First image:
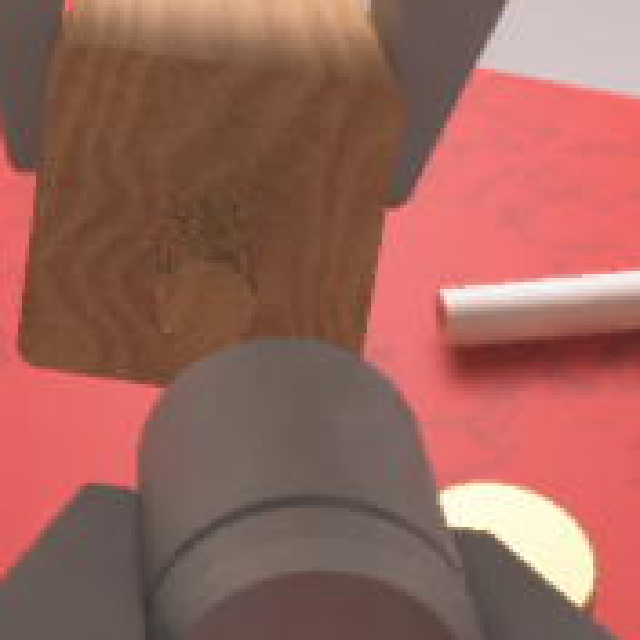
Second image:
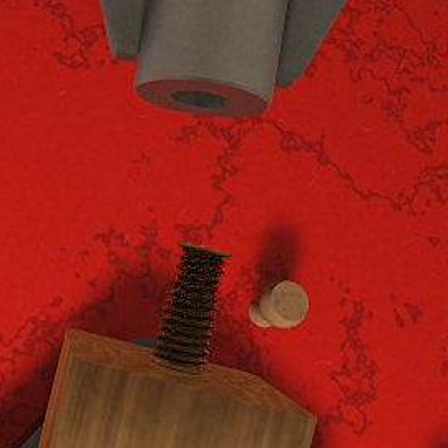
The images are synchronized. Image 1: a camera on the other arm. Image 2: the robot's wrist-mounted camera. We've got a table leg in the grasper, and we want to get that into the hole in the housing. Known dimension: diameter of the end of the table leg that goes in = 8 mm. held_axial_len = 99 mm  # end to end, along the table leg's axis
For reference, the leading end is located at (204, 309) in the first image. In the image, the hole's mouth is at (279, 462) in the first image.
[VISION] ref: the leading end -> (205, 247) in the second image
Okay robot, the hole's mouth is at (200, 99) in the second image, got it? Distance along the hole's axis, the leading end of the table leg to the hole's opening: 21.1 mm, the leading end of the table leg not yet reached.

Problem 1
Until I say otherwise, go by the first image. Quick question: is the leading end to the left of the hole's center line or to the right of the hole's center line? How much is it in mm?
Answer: 4.0 mm left

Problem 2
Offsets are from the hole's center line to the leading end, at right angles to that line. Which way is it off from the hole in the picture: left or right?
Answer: Left

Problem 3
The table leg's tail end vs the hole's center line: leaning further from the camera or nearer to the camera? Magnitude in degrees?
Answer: 5° further

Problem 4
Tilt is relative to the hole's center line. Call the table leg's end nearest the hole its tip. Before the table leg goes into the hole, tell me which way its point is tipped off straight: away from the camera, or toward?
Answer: Toward

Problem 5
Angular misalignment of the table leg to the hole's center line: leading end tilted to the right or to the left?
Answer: Left

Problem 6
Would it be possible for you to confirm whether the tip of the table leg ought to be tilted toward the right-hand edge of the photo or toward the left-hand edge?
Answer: It ought to be tilted toward the right-hand edge.

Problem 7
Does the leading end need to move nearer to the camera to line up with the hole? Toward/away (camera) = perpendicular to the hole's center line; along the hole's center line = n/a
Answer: No

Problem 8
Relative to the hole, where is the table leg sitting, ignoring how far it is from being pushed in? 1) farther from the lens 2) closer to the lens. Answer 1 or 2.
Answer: 2

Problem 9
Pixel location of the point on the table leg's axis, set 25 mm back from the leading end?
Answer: (205, 202)

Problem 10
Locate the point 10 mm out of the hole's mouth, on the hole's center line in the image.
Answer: (267, 387)

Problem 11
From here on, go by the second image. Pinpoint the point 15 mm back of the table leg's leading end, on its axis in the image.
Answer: (180, 349)

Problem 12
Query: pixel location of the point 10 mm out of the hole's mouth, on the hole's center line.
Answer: (189, 166)

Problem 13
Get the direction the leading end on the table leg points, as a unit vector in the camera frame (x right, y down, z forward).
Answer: [0.24, -0.97, 0.01]

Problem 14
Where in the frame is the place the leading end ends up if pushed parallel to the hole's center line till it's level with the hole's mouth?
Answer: (229, 104)

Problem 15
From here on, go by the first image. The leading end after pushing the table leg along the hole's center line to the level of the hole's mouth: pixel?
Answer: (219, 455)

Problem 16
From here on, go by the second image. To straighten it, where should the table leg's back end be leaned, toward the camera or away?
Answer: It should be leaned toward the camera.

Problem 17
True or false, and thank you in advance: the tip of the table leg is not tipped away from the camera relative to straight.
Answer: True
